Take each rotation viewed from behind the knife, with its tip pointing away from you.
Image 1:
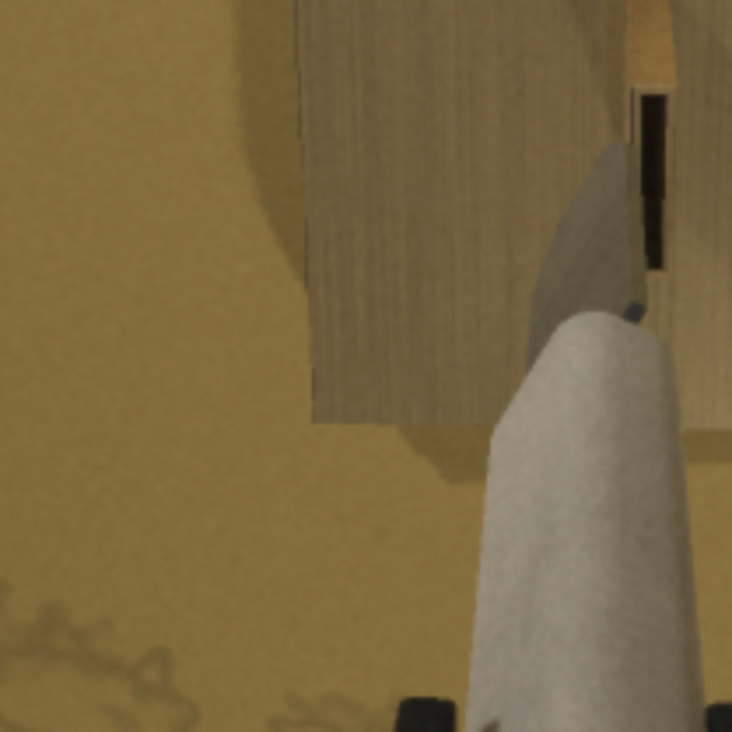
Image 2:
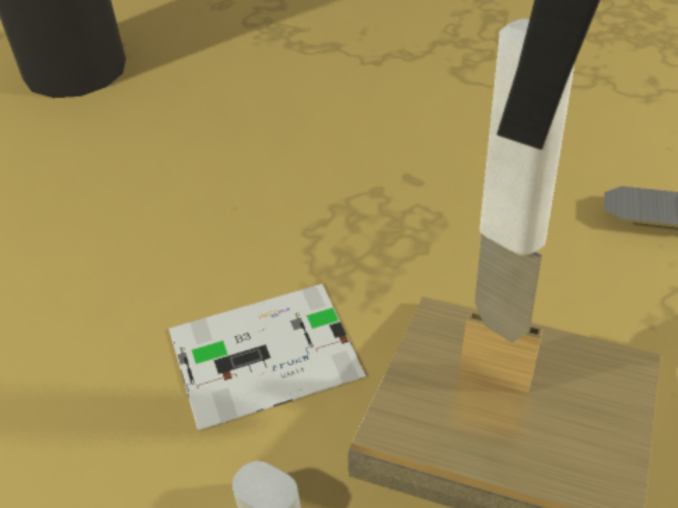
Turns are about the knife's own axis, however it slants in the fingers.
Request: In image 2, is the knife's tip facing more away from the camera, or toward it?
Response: Away
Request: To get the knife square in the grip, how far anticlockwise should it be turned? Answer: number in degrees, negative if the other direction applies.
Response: +28.1
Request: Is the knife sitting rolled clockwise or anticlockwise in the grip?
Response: Clockwise
